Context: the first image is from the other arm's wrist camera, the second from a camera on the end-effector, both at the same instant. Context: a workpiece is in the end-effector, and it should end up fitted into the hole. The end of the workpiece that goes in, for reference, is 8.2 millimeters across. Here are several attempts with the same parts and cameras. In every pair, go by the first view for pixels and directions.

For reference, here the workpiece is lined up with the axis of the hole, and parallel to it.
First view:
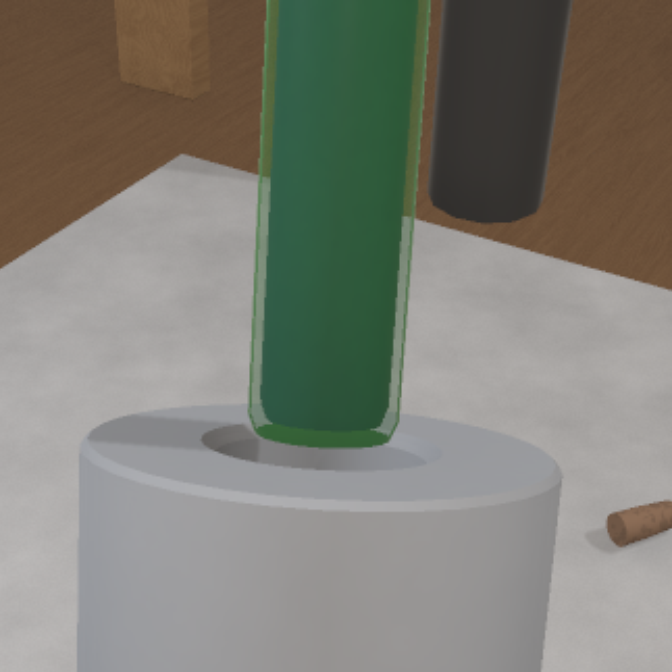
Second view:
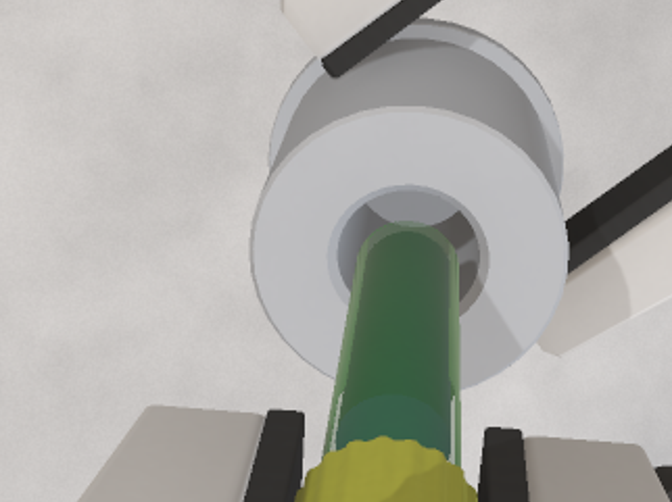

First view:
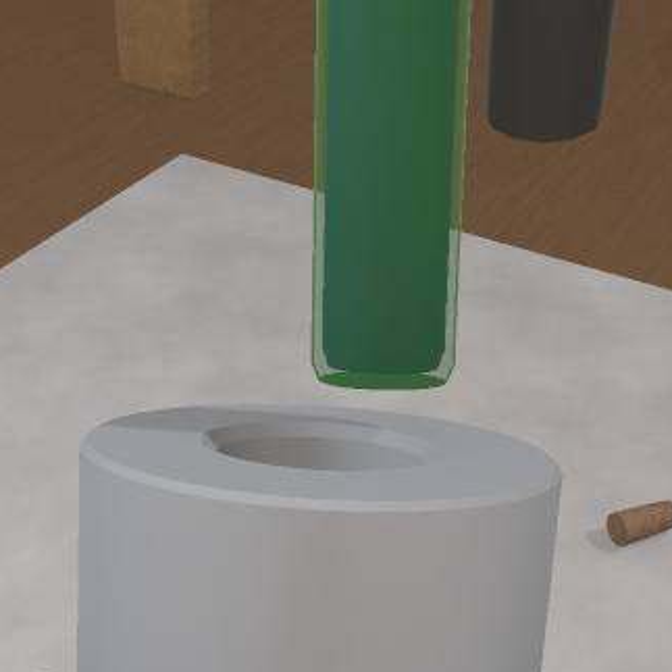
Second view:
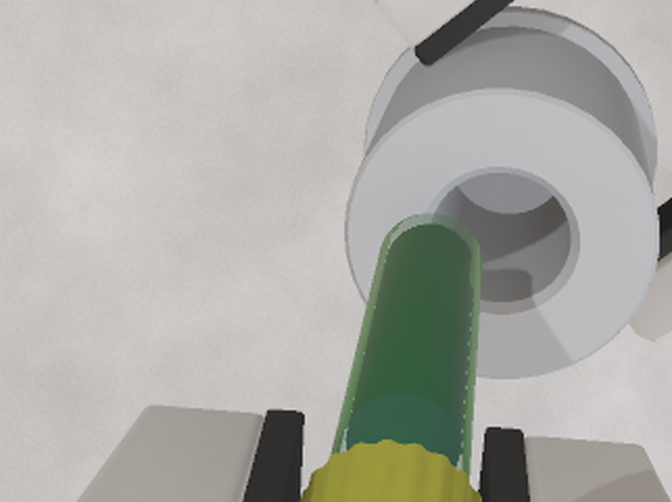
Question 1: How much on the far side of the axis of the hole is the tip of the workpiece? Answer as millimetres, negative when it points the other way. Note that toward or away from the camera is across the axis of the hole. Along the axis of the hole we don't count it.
4.3

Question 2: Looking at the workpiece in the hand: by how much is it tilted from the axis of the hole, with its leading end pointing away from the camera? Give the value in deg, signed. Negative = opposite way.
0.3

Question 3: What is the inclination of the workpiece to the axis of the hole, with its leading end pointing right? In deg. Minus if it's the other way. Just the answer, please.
2.4

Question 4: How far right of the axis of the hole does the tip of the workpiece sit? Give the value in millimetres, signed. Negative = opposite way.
3.1

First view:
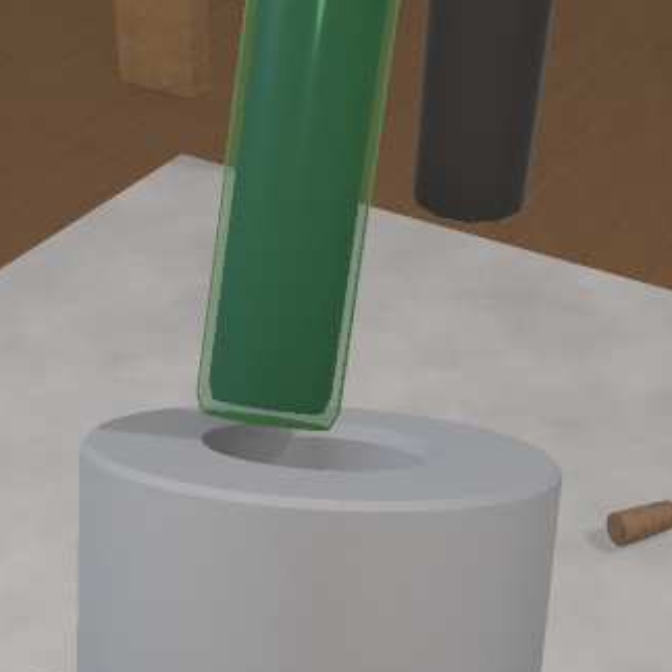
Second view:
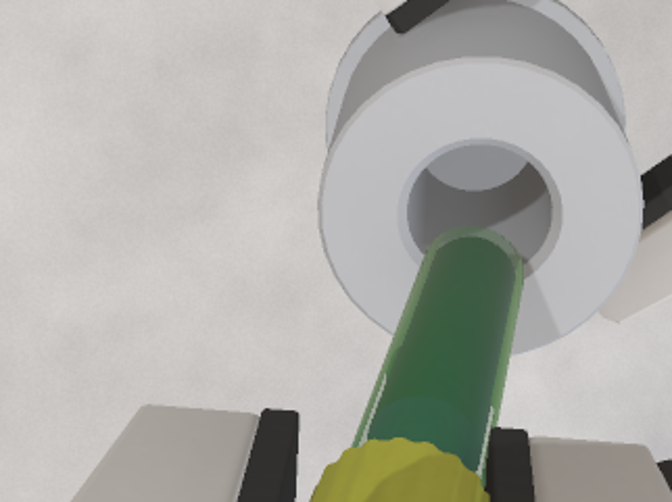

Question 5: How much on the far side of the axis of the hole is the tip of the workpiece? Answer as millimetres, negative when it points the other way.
2.8

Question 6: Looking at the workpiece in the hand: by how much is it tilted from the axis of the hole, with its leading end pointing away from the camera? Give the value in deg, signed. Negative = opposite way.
-5.8

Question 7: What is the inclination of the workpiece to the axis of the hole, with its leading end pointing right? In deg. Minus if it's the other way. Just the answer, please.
-4.7

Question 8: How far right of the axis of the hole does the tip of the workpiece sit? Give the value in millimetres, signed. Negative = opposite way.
-3.2

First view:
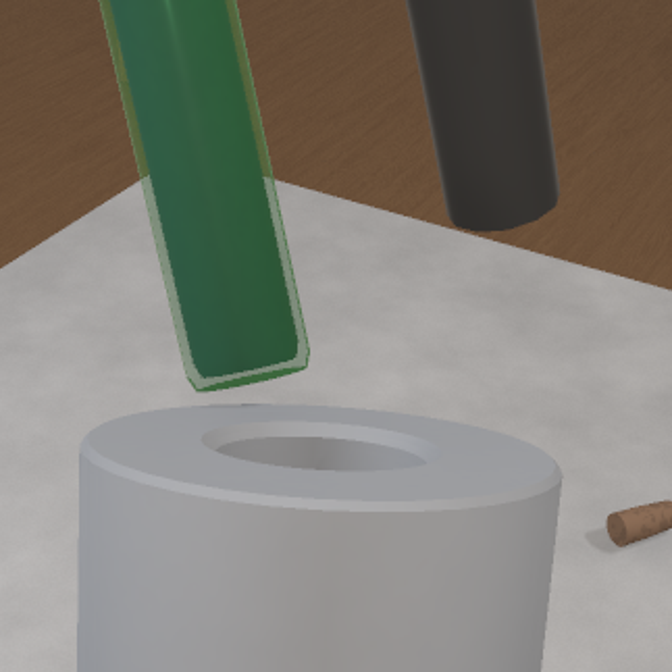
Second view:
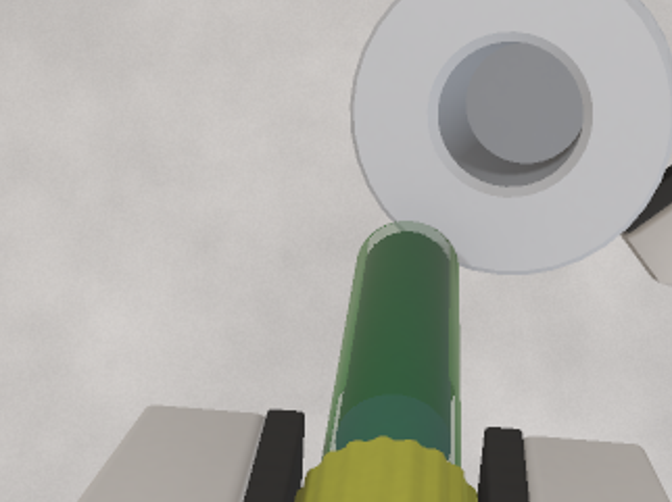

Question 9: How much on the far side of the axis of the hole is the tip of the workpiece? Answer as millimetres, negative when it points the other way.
13.7

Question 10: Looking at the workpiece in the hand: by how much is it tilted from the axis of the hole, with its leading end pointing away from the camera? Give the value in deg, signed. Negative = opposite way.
-3.5

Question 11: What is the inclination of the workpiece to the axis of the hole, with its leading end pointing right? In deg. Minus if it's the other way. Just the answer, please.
15.3

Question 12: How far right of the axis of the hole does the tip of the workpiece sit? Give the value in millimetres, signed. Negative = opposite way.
-4.4

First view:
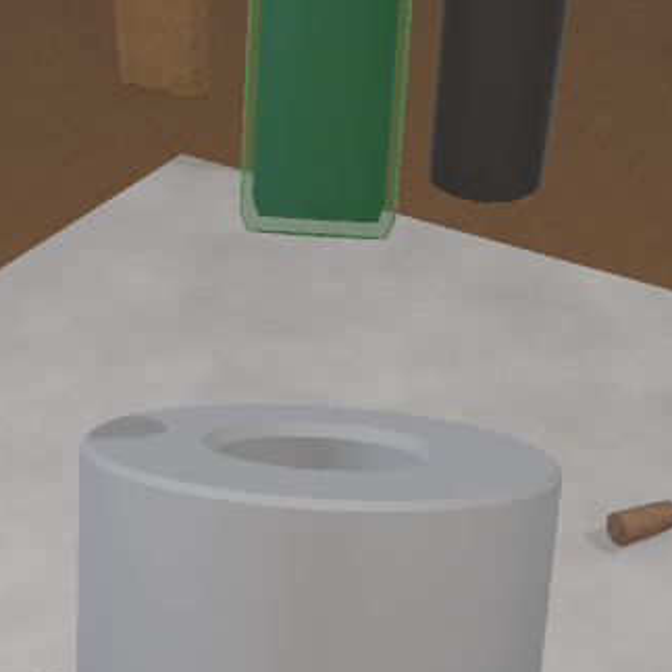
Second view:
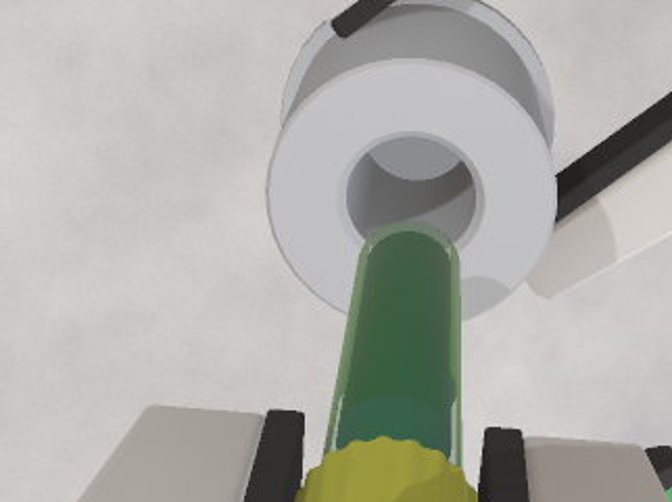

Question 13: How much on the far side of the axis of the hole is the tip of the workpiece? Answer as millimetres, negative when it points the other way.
0.4

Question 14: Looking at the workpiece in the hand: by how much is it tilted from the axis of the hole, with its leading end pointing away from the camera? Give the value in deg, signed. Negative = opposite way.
-0.2

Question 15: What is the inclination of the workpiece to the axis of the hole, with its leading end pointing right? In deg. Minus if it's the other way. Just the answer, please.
-0.1

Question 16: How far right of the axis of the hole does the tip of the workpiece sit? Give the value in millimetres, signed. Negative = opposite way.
-0.9
